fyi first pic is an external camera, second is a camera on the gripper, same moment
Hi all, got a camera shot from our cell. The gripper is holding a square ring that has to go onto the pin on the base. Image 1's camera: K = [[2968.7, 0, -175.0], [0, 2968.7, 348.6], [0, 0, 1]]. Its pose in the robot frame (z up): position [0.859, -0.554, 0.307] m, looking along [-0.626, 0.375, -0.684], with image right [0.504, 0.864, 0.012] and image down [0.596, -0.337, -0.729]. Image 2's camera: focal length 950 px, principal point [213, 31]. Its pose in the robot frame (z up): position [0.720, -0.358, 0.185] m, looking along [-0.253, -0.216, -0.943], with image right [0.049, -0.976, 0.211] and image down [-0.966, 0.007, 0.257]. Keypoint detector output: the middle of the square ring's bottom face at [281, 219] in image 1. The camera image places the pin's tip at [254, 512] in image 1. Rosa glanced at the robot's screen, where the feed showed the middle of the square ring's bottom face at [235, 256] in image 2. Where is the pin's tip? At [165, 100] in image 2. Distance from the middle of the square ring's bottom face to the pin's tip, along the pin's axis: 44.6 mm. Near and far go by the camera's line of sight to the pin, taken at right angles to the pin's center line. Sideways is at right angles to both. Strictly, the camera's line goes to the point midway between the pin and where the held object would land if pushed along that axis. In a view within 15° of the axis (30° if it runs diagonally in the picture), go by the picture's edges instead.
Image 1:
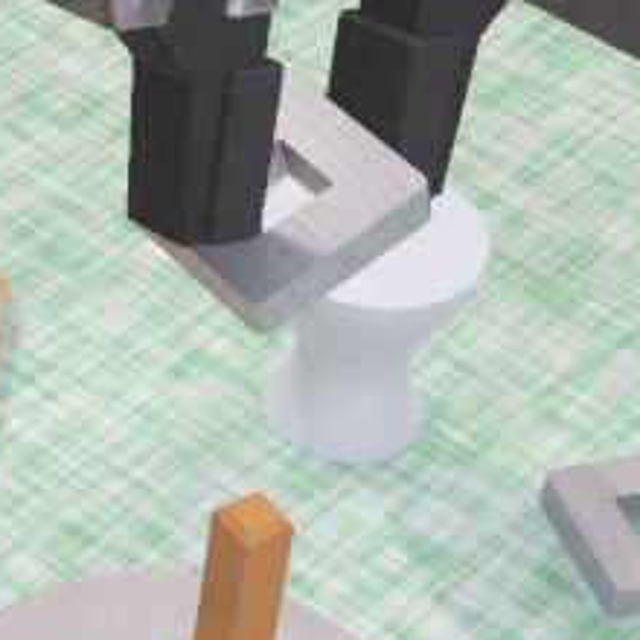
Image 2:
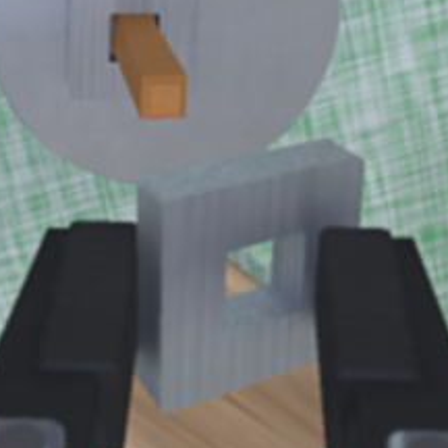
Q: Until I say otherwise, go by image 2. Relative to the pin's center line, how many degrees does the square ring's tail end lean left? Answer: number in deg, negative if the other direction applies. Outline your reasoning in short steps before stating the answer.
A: Leading end at [235, 256]
10 mm back along its center line: [286, 302]
If it were straight, that would be at [258, 304]
The difference has a component of 25.5 px right
At about 10.02 px/mm, that's 25.5 / 10.02 = 2.5 mm
Its tail end leans asin(2.5 / 10) = 14° that way, so its leading end points left
Answer: -14

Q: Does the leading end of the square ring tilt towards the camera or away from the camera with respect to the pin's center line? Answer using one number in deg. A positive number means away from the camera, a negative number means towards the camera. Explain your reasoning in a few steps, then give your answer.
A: Leading end at [235, 256]
10 mm back along its center line: [286, 302]
If it were straight, that would be at [258, 304]
The difference has a component of 13.2 px away from the camera
At about 8.56 px/mm, that's 13.2 / 8.56 = 1.5 mm
Its tail end leans asin(1.5 / 10) = 9° that way, so its leading end points towards the camera
Answer: -9

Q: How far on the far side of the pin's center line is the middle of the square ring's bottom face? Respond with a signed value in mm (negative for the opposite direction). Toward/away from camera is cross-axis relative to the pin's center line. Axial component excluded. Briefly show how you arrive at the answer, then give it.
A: Image 2: leading end at [235, 256], pin at [165, 100]
Image 1: leading end at [281, 219], pin at [254, 512]
Let g be the gap along the axis, d the offset away from image 2's camera, and s the offset to the right in image 2
s ≈ -0.7 mm
In image 2 it looks 18.6 mm out along the axis: 0.36 g + 0.93 d + 0.01 s = 18.6
In image 1 it looks 32.4 mm out along the axis: 0.7 g + 0.25 d - 0.67 s = 32.4
Solving: g = 44.6 mm, d = 2.7 mm
Answer: 2.7
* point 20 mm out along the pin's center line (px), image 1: [273, 392]
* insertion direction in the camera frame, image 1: [-0.01, 0.73, 0.68]
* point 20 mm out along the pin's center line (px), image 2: [189, 149]
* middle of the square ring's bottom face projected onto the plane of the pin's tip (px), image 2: [167, 116]
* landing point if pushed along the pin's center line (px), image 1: [237, 499]
